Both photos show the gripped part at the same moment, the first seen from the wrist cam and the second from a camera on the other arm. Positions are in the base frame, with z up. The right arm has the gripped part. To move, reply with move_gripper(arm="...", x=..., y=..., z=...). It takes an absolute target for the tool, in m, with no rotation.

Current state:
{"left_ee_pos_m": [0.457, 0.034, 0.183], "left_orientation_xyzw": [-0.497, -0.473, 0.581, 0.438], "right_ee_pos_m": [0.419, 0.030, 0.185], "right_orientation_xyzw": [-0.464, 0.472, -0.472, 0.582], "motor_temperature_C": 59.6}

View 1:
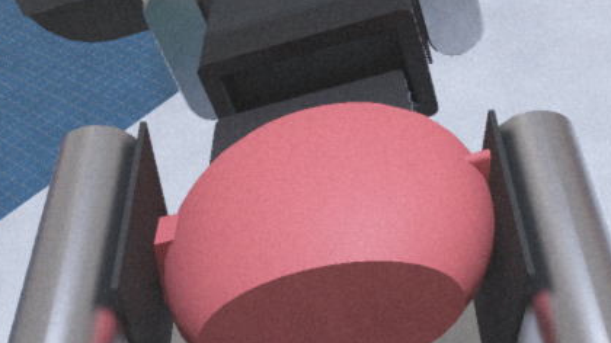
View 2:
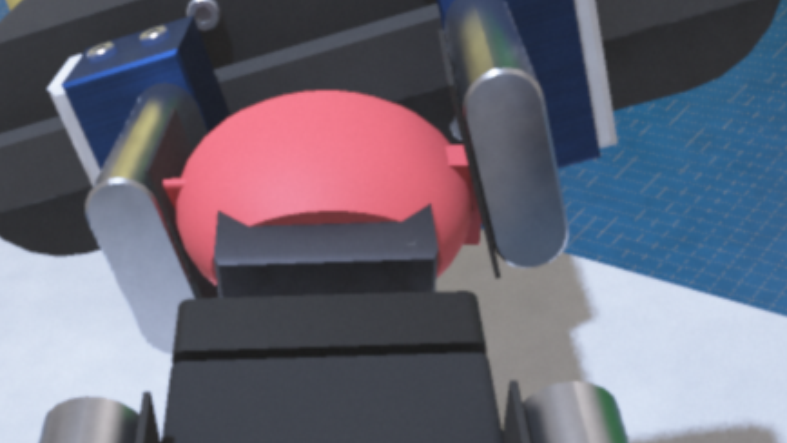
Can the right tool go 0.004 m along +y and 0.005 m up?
move_gripper(arm="right", x=0.419, y=0.034, z=0.190)
